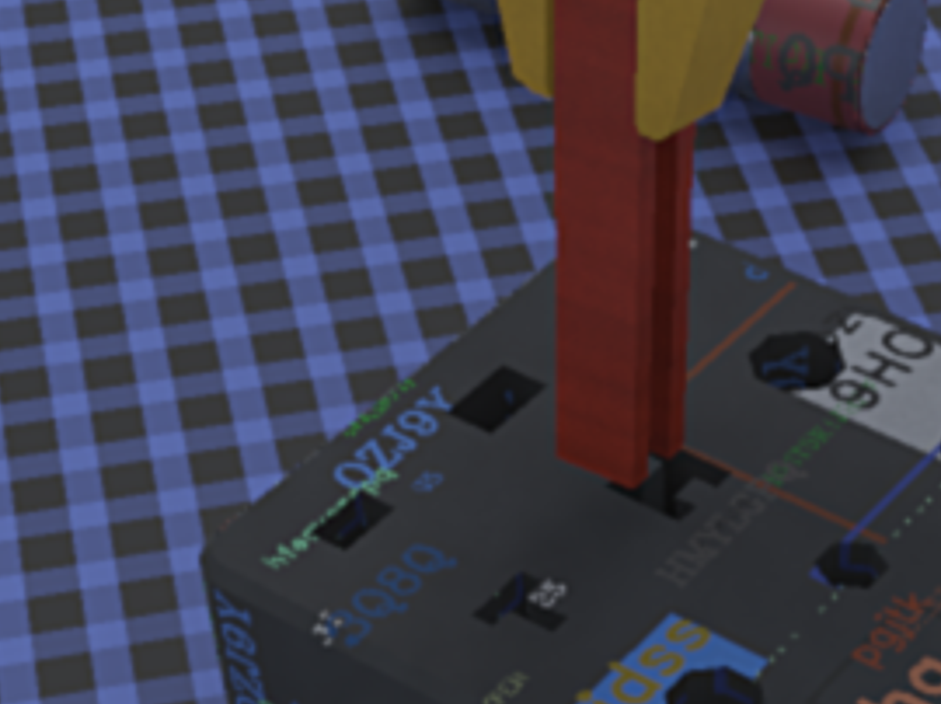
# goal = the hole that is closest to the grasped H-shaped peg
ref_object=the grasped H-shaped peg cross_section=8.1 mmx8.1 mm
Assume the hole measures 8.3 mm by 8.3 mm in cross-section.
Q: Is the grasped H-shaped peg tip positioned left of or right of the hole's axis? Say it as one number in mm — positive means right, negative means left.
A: -4.3
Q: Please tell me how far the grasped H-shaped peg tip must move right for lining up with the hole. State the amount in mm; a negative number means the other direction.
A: 4.3
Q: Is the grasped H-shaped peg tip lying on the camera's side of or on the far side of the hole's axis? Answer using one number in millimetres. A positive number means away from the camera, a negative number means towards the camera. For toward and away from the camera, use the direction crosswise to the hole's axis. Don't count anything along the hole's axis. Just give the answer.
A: -2.8
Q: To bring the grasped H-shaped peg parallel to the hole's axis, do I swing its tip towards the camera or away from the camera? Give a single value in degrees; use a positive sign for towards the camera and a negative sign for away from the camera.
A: -6
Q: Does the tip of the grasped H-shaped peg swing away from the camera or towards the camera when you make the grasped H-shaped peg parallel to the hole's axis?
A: away
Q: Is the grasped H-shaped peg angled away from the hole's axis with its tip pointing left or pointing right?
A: left
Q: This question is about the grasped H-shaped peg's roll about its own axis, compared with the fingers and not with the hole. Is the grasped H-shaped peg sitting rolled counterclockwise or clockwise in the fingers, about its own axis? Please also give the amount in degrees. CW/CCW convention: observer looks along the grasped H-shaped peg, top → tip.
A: 0°
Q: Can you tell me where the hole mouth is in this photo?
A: (669, 479)
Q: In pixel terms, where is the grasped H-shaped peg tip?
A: (620, 451)
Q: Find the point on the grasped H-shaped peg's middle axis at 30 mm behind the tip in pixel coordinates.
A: (624, 134)
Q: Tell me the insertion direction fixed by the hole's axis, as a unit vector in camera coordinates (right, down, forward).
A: [-0.01, 0.63, 0.77]
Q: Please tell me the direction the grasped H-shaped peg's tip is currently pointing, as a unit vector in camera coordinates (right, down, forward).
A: [-0.05, 0.71, 0.71]
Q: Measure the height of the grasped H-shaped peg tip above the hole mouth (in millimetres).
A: 5.6 mm
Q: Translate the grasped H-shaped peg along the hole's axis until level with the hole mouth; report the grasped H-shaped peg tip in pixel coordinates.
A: (622, 500)
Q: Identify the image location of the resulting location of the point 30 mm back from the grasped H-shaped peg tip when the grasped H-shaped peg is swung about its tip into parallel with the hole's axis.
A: (610, 154)
